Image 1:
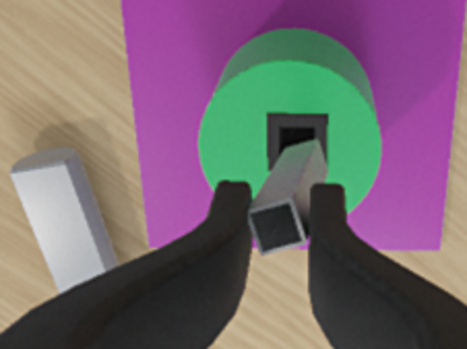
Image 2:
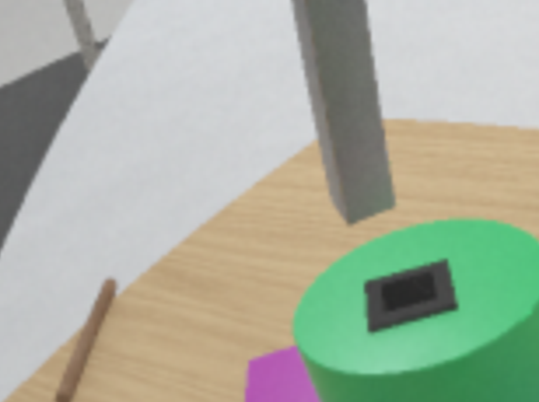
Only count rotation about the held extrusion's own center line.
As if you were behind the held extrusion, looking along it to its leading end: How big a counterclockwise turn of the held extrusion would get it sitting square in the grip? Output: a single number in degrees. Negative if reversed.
-19
